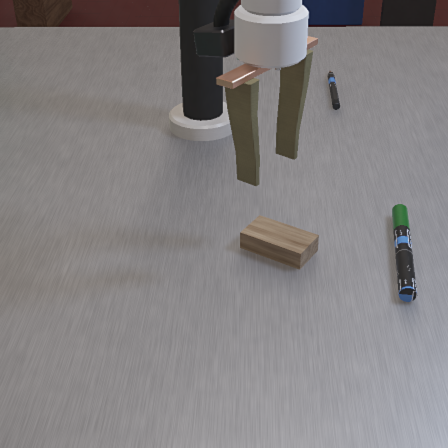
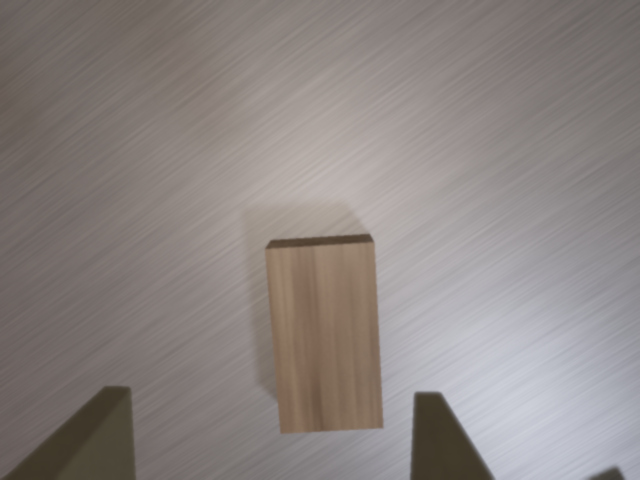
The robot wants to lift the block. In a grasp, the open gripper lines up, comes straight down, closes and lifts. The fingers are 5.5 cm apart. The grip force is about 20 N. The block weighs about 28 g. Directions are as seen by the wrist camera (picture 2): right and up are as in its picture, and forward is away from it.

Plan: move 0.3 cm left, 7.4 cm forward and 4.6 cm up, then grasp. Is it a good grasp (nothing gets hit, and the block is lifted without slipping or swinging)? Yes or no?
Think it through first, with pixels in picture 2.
Open fingertips: [204, 219] and [364, 221]
Their height above the table: 1.3 cm
Way in: a finger hits the block at [365, 253].
Answer: No

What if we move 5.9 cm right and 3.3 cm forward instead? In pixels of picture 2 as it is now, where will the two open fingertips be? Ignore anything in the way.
[405, 387] and [614, 391]

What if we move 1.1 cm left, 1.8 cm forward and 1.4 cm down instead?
[115, 465] and [350, 469]
